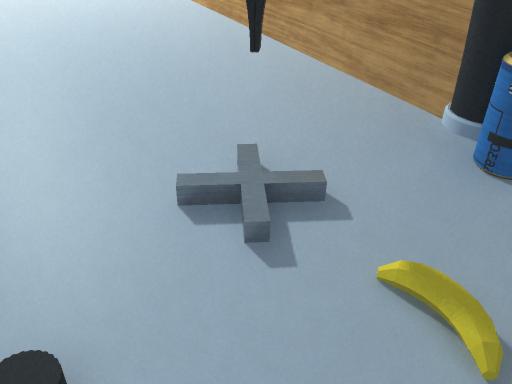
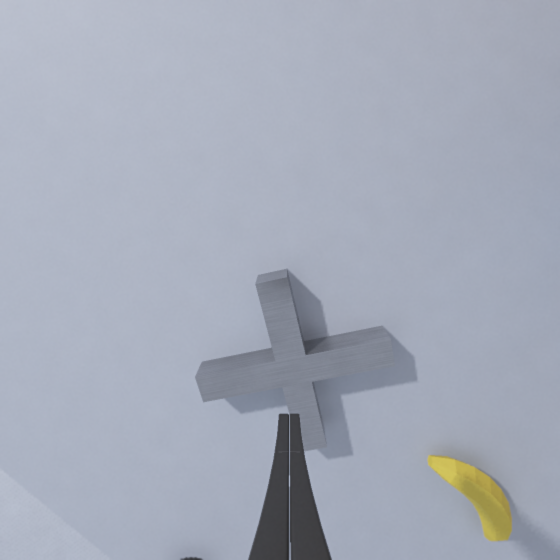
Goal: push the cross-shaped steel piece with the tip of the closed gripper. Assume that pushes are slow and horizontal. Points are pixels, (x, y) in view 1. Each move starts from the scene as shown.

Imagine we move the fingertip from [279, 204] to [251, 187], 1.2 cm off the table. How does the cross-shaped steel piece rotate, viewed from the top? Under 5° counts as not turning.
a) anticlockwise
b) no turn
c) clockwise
b

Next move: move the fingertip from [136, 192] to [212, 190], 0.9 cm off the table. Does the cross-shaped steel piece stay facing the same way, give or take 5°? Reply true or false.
true

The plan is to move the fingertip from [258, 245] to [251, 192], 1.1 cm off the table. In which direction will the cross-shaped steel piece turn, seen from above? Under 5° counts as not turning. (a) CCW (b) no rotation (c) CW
b

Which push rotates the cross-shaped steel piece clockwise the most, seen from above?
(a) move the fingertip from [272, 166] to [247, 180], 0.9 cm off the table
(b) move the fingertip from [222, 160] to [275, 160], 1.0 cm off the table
(b)

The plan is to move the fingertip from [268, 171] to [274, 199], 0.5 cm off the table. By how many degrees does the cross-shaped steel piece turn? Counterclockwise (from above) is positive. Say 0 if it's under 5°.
-22

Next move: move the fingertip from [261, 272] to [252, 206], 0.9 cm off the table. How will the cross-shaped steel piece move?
It slides along with almost no turn.

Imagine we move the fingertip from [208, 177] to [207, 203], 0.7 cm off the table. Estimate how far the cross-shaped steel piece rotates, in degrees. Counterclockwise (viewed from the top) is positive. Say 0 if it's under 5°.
26

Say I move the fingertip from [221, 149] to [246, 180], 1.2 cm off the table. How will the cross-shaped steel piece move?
It slides, and turns clockwise by about 5° (seen from above).

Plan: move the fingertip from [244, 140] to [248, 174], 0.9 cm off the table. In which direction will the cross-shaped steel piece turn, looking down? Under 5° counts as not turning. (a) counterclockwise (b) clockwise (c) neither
c
